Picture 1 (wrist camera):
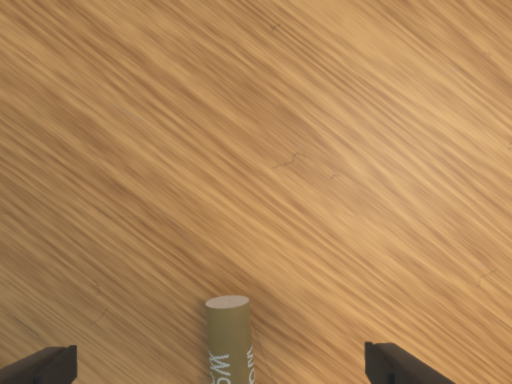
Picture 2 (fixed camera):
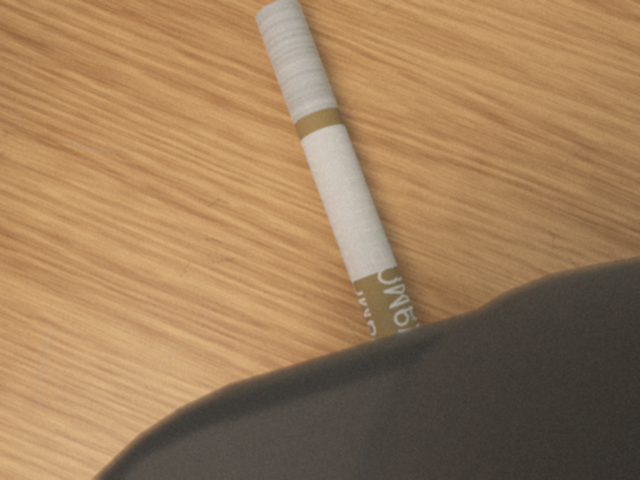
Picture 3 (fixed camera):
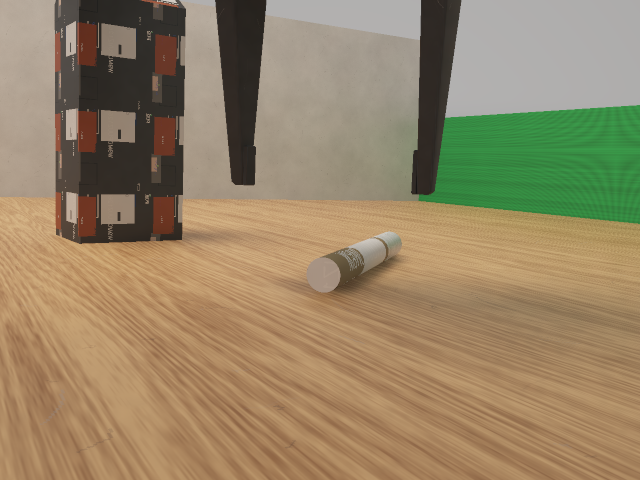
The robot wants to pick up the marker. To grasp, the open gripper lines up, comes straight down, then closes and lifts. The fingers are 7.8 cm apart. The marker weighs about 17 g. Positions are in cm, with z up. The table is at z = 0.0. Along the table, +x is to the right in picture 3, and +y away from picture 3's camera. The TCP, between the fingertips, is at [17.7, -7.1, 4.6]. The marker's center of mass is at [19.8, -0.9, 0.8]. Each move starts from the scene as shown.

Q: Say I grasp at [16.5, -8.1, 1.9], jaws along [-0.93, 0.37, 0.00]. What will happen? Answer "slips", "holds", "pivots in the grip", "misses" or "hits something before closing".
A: misses

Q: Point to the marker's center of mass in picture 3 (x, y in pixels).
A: [362, 256]

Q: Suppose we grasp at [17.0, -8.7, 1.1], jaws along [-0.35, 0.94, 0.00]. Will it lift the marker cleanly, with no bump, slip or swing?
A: No.

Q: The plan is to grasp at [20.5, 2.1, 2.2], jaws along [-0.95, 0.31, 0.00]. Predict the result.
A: The fingers miss it, and close on air.
